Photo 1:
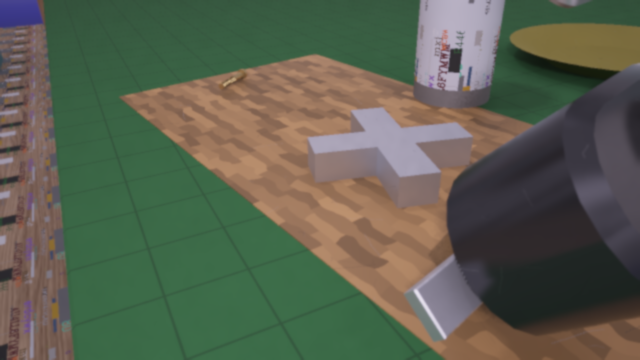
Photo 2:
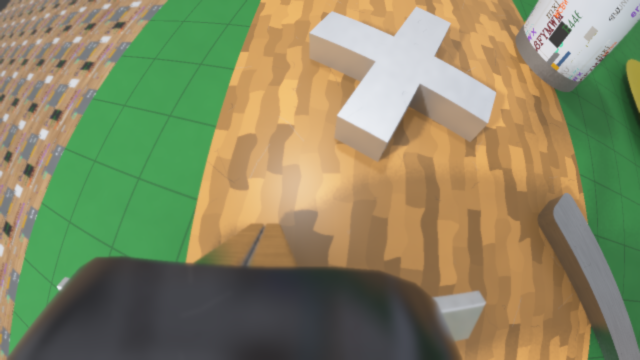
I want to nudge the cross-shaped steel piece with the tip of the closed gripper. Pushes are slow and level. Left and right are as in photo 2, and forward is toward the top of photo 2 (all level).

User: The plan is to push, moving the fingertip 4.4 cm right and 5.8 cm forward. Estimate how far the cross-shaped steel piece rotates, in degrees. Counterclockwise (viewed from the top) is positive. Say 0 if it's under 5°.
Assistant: 0

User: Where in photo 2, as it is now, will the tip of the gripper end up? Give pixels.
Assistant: [366, 115]

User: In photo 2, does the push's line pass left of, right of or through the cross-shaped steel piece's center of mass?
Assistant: Through it
